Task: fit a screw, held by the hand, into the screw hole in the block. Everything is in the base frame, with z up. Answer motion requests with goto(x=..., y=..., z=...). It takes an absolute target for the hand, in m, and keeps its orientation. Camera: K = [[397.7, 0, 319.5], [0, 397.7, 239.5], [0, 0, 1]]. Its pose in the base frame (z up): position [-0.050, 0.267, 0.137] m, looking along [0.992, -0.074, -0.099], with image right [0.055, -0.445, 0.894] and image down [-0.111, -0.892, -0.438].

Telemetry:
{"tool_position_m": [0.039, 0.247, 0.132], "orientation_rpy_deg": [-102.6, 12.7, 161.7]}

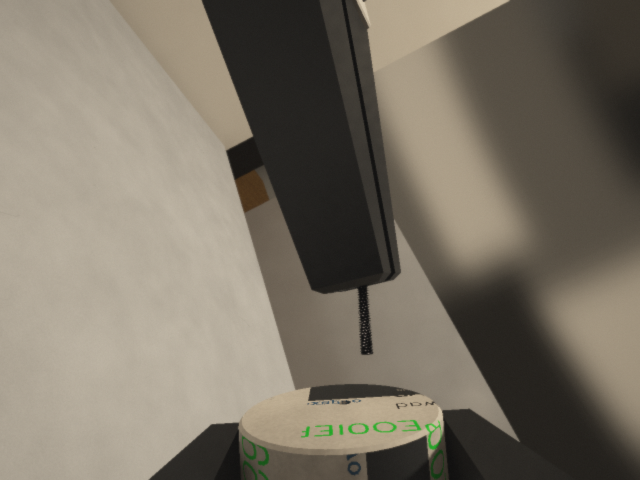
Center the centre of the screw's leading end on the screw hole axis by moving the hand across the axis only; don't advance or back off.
goto(x=0.044, y=0.248, z=0.126)
